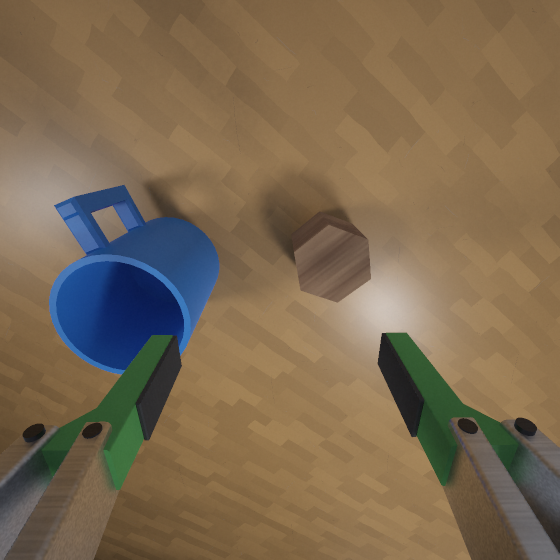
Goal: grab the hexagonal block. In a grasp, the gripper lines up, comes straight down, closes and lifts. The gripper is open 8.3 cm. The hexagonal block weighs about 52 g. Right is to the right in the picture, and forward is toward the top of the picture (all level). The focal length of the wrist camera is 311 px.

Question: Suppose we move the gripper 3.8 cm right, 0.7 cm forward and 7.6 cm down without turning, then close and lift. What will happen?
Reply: The fingers miss it, and close on air.

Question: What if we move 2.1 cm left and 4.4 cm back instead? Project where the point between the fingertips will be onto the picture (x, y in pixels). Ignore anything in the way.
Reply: (235, 427)

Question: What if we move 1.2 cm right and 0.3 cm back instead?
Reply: (308, 354)

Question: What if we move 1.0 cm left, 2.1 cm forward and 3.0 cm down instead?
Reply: (258, 276)

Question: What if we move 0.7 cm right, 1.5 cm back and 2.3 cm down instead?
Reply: (292, 347)
